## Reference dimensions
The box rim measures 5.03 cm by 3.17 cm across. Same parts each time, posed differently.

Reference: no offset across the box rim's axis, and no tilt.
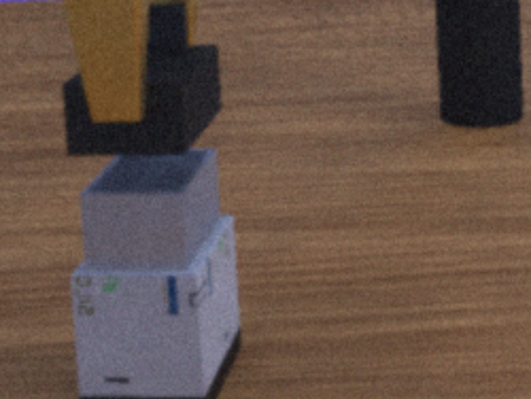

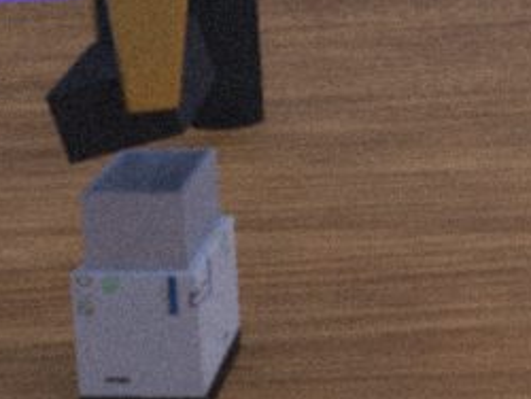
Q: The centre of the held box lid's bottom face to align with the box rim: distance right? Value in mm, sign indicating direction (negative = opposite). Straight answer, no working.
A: 0.3

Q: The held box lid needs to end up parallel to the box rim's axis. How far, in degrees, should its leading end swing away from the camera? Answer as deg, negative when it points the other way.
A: -1

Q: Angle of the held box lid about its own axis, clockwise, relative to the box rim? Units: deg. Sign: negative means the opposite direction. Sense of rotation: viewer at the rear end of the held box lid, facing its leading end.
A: -1

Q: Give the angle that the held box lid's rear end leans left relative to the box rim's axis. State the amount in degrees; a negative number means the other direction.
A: 15

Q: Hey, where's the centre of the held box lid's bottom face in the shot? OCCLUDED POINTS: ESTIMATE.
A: (146, 119)

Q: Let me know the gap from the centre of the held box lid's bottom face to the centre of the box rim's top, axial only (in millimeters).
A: 18.7 mm

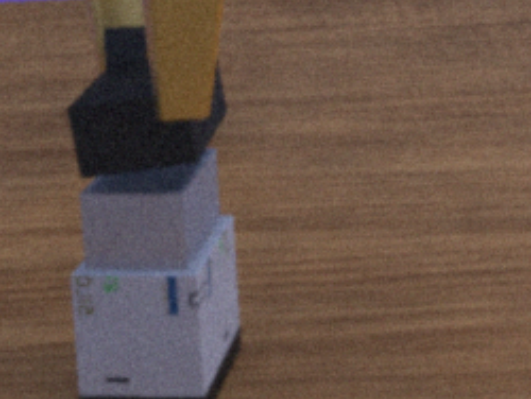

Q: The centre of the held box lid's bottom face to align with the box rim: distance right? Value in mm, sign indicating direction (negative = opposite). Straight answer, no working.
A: -2.8

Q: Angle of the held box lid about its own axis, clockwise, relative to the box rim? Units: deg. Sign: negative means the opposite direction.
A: -2

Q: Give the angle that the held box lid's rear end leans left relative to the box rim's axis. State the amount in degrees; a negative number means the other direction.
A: 7

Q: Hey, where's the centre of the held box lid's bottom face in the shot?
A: (158, 144)

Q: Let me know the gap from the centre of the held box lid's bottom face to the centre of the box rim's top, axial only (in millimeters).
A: 8.1 mm

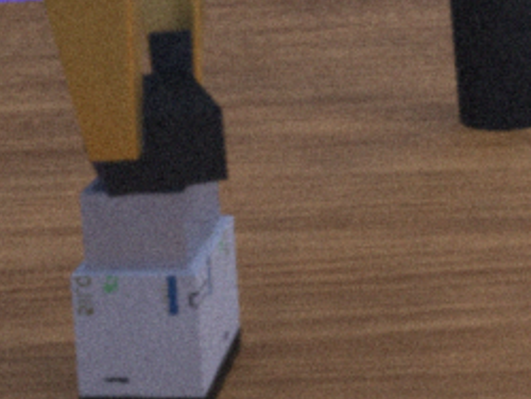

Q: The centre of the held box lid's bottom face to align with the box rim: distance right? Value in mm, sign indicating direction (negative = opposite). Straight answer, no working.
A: -0.9

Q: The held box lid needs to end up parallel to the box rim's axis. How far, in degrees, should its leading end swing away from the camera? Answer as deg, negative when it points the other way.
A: -2

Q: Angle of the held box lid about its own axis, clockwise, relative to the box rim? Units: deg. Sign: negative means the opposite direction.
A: -24

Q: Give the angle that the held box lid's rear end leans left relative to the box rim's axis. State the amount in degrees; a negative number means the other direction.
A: 2

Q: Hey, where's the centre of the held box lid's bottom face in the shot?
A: (153, 163)

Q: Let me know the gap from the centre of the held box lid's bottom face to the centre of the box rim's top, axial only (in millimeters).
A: 3.4 mm
